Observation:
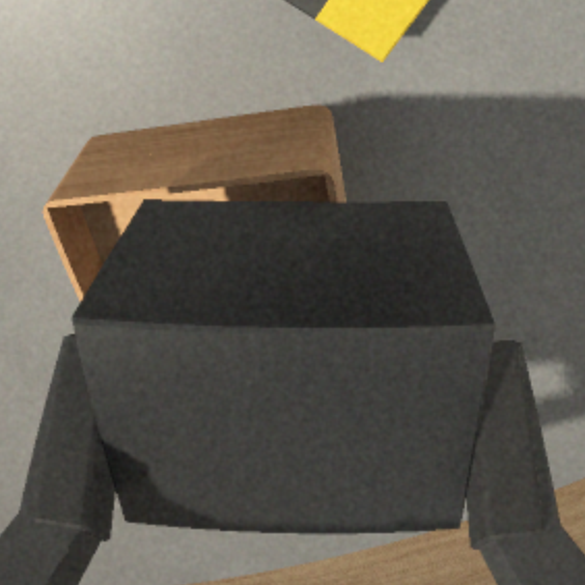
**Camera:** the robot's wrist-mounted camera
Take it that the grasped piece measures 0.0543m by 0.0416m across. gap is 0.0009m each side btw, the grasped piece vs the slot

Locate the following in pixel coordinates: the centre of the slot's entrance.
[204, 282]
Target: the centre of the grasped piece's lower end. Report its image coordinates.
[296, 299]
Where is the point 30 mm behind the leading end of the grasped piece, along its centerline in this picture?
[287, 403]
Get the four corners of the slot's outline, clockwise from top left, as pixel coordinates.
[46, 208], [324, 174], [355, 344], [114, 363]
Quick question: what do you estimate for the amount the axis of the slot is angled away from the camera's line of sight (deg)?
40°
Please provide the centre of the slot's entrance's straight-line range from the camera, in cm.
13.7 cm
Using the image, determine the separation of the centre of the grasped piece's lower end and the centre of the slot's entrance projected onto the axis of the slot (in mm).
7.9 mm
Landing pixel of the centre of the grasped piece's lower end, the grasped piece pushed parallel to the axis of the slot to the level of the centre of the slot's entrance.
[297, 274]
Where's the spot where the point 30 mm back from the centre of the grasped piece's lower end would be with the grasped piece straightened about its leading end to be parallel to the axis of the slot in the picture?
[290, 422]
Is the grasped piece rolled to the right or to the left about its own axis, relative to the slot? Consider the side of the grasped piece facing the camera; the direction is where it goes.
right
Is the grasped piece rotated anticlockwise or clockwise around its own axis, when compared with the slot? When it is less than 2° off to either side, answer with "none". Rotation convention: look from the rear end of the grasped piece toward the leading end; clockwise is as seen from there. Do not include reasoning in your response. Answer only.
clockwise
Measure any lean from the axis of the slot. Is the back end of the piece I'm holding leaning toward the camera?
Yes.
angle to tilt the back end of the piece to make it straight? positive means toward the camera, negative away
-8°
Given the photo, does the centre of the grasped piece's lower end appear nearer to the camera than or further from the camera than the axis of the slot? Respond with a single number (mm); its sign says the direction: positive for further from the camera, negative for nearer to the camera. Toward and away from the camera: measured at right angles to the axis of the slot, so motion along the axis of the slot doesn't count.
-6.0
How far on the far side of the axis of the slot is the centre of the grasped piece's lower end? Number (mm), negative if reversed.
-6.0
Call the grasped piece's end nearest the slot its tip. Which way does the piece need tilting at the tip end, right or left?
Left
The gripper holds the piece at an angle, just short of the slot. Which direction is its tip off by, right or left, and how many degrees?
Right, 2 degrees
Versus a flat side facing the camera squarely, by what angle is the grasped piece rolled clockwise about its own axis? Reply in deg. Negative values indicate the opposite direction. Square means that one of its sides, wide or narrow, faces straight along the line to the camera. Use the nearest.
-5
